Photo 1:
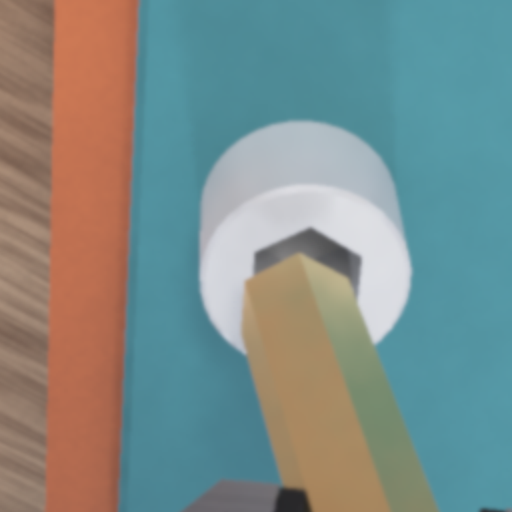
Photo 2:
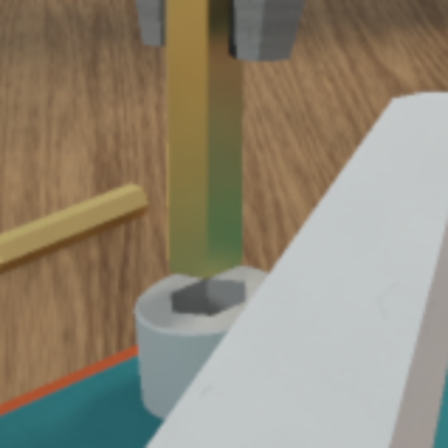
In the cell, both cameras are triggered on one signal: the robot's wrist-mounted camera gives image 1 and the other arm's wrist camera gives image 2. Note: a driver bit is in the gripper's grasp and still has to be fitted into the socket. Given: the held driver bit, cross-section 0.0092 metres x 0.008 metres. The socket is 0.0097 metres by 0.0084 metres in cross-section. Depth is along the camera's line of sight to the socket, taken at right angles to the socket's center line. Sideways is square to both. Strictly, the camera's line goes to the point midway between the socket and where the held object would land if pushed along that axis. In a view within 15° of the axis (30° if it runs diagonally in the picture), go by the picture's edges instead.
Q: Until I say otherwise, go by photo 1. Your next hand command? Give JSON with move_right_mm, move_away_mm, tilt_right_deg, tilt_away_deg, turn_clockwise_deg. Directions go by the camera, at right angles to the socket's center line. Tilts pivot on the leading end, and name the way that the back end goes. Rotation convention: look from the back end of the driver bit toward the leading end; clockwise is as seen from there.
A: {"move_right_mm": 1.1, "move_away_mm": 0.7, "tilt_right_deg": -7, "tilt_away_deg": -2, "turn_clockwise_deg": 0}
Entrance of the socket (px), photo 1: (306, 281)
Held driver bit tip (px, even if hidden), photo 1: (293, 301)
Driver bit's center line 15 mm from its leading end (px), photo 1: (330, 412)
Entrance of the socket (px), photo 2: (209, 296)
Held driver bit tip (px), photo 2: (204, 261)
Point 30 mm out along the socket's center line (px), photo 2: (191, 61)
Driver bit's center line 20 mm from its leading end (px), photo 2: (204, 113)
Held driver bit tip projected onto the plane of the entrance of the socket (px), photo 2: (206, 291)
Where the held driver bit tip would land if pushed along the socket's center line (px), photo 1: (290, 275)
